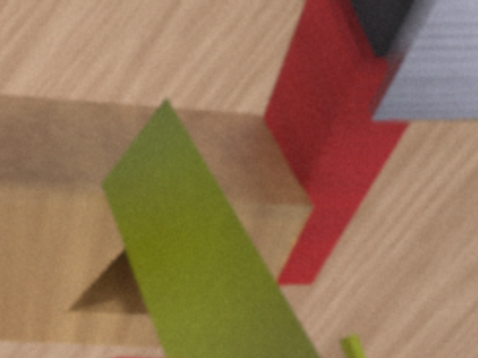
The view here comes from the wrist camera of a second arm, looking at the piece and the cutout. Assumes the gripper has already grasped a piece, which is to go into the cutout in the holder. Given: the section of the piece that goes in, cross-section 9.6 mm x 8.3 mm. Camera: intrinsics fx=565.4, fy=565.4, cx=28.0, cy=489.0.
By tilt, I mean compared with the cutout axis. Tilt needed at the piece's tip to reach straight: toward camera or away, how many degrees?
Away, 2°

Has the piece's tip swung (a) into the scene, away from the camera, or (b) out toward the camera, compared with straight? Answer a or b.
b

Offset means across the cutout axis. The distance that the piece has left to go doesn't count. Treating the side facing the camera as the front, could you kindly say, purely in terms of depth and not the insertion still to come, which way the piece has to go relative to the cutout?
Toward the back

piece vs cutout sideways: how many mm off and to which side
7 mm, right

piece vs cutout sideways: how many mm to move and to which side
7 mm, left

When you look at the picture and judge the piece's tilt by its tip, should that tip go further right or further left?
The tip should go further right.

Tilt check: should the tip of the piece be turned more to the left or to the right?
right
